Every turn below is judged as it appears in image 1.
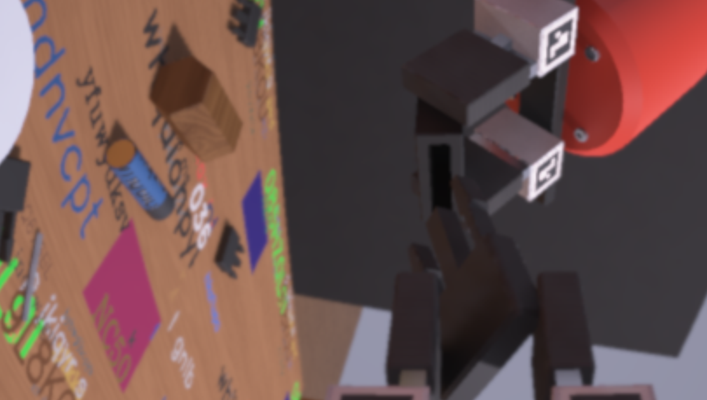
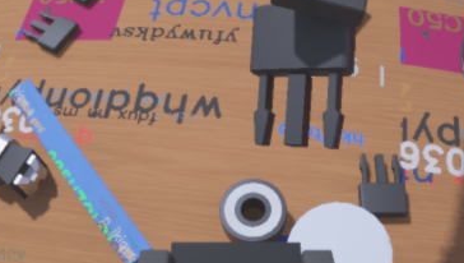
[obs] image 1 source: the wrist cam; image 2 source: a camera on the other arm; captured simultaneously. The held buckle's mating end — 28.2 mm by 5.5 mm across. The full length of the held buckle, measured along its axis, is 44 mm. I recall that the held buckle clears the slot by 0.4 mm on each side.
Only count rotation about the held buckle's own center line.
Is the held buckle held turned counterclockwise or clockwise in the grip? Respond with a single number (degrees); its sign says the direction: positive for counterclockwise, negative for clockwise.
-30
